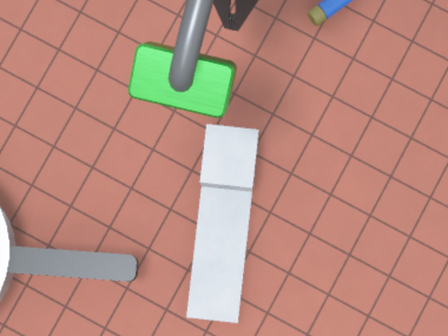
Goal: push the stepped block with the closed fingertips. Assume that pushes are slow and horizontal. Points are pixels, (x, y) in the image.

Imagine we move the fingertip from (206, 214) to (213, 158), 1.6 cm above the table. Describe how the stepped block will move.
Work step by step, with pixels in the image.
In the image, it goes mostly up.
The center of mass is at (225, 198).
The push's line passes left of the center of mass.
Pushing up, left of the center of mass, turns it clockwise.
Answer: It slides, and turns clockwise by about 5° (seen from above).
